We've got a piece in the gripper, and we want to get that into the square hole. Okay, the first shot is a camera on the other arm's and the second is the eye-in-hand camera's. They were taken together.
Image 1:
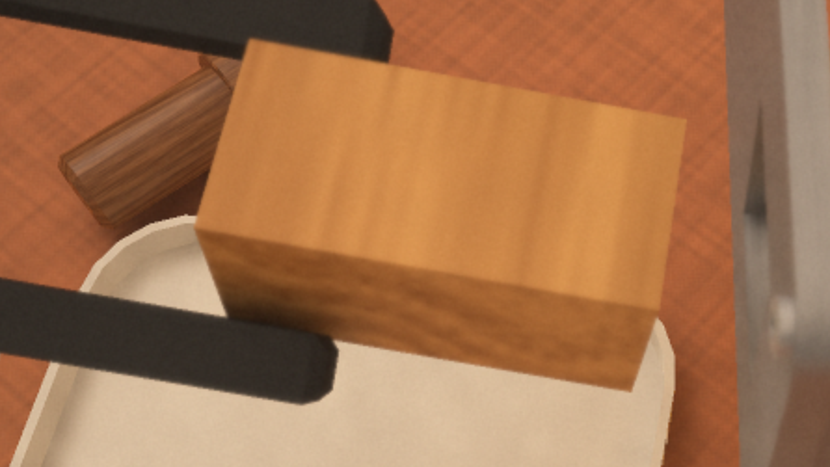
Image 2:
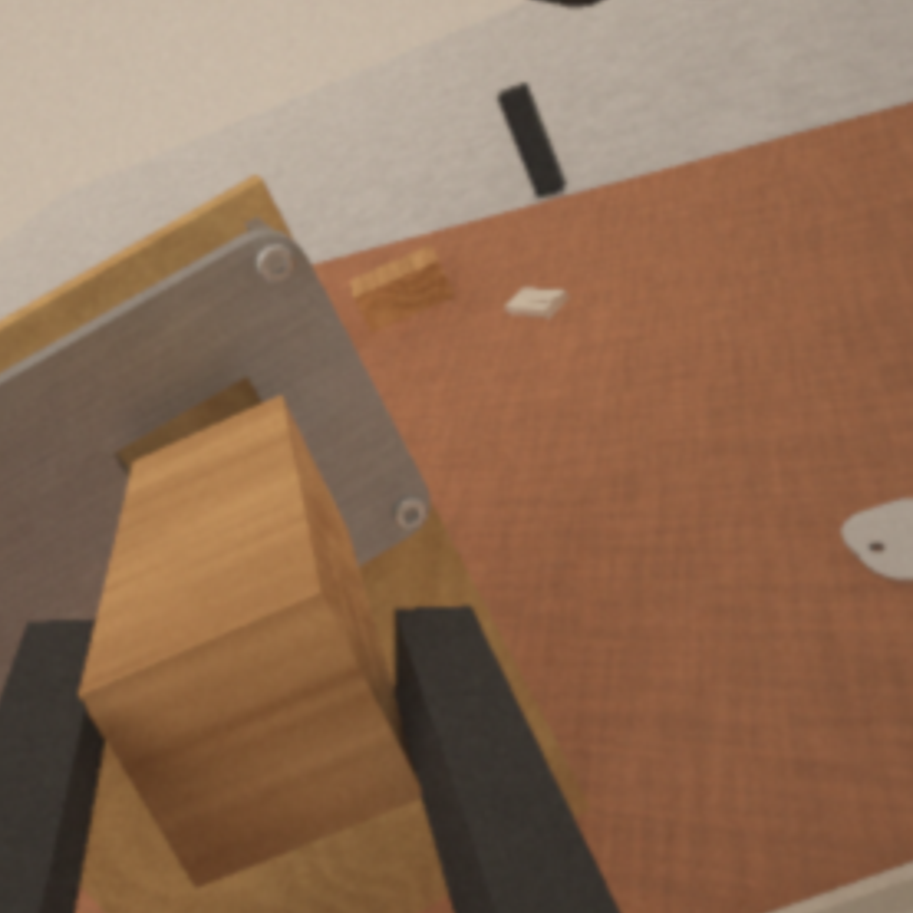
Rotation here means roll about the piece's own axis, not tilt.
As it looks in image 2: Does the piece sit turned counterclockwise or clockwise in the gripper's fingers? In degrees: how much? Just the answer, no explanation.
Counterclockwise, 23.6°
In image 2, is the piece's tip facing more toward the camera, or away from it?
Away
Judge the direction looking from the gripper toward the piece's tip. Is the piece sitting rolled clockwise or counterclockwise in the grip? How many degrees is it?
Counterclockwise, 23.6°
